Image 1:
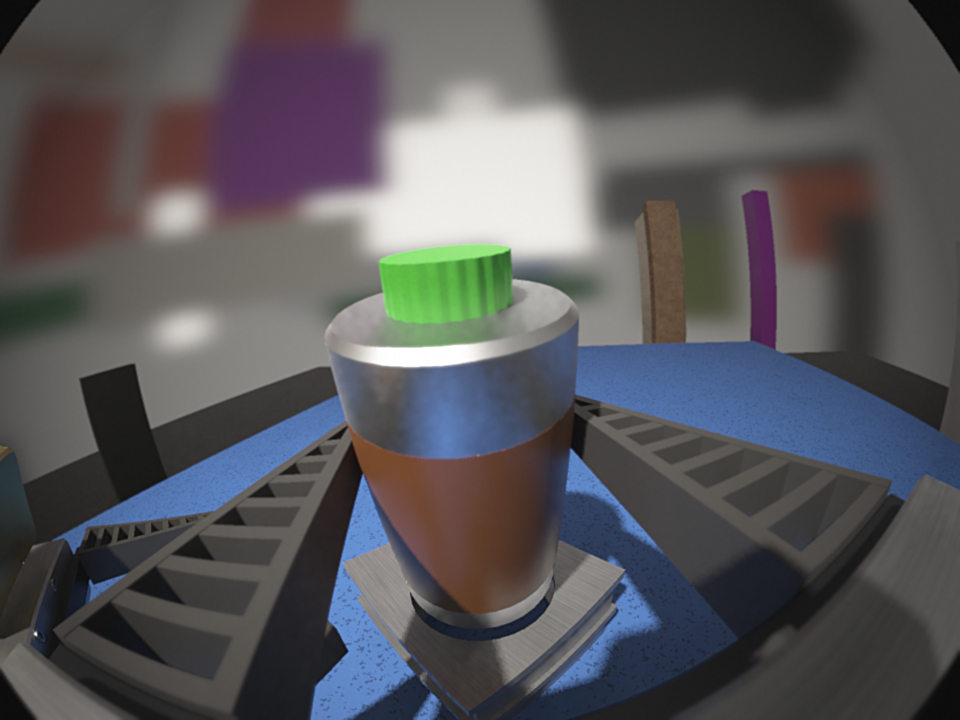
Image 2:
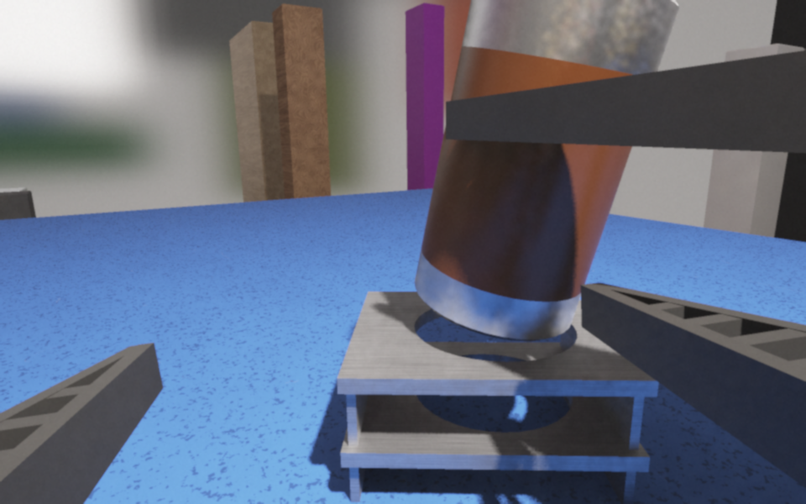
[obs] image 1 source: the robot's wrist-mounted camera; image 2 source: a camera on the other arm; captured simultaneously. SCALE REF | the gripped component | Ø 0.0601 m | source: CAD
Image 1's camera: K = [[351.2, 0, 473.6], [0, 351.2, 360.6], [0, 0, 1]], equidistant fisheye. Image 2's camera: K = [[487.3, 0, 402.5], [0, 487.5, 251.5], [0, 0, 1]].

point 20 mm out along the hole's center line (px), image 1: (477, 550)
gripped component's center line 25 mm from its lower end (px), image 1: (474, 529)
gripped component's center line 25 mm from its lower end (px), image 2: (506, 239)

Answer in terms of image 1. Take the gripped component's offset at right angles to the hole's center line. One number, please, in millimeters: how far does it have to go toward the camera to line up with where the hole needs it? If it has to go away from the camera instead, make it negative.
+1.5 mm
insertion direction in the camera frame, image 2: [0.01, 0.97, 0.23]
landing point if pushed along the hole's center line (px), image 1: (481, 581)
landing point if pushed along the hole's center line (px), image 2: (489, 325)
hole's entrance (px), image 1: (482, 583)
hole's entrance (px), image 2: (493, 326)
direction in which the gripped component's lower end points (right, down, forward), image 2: [-0.17, 0.92, 0.36]
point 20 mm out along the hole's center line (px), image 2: (495, 276)

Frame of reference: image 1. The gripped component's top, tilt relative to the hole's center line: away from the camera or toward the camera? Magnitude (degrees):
14° toward
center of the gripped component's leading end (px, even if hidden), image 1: (479, 565)
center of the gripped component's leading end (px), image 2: (490, 300)
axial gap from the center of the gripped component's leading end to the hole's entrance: 10.2 mm
